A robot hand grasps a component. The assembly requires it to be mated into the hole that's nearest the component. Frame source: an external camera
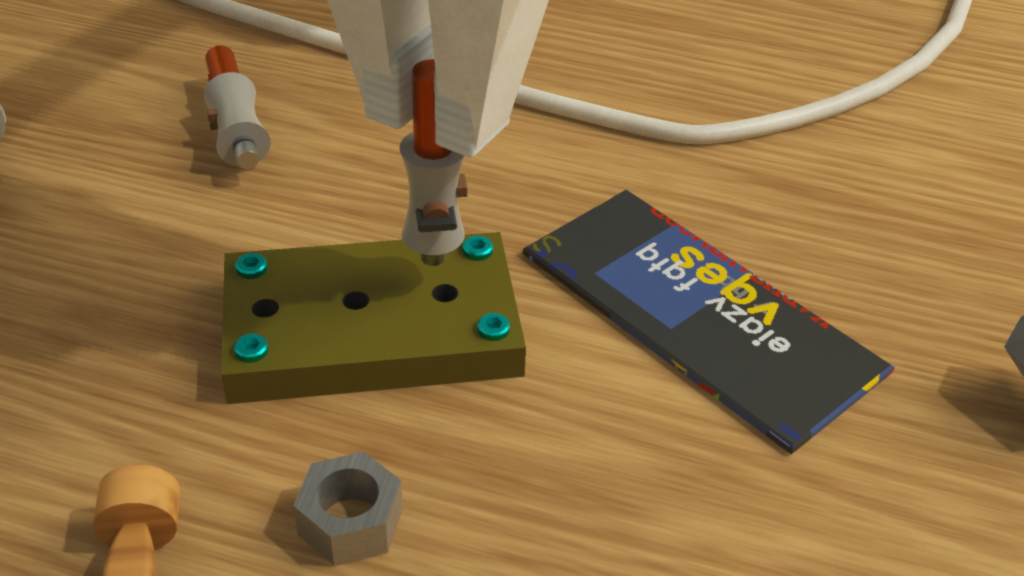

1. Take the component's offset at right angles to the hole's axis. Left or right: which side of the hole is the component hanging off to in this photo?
left
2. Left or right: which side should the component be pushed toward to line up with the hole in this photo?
right
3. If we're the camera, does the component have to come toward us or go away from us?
toward us
